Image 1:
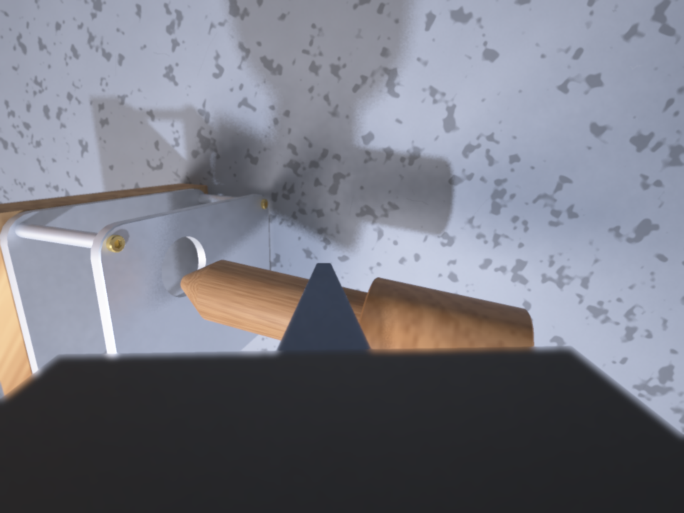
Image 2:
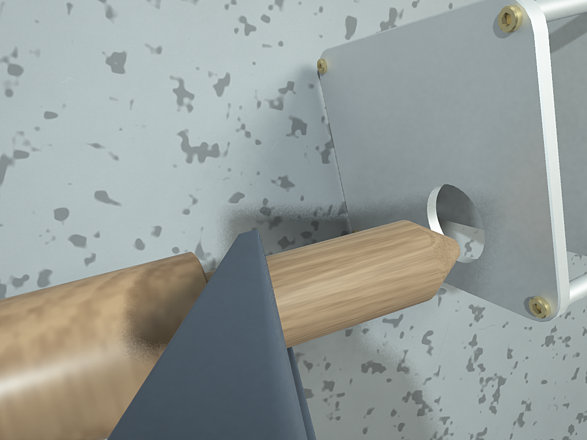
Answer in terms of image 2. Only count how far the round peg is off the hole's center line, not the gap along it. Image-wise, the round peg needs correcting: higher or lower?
Higher
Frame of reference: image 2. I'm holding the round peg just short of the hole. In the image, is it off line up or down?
down
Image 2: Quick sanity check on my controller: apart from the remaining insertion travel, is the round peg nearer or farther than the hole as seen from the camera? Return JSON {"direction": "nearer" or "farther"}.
{"direction": "nearer"}
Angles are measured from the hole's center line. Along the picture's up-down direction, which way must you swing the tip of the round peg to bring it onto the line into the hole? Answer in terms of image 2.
Upward
